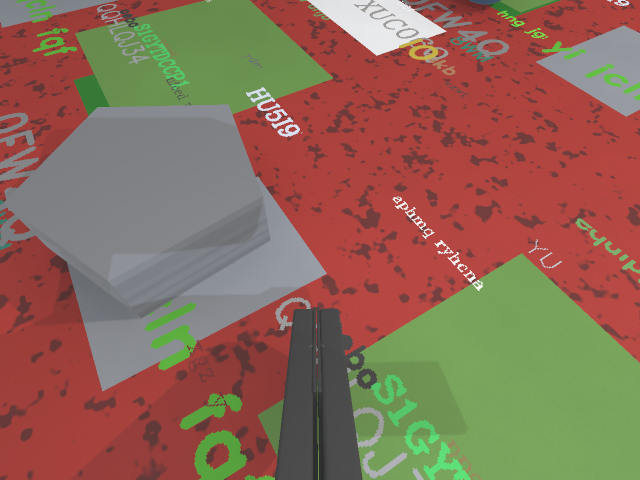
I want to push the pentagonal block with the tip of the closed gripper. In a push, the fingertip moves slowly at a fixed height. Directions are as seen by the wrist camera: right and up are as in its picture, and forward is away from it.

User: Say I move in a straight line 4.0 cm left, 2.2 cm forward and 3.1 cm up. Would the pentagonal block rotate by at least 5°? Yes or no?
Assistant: No

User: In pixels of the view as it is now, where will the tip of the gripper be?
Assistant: (192, 233)

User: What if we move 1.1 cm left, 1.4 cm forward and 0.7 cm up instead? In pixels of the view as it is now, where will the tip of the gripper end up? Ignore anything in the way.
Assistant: (282, 310)
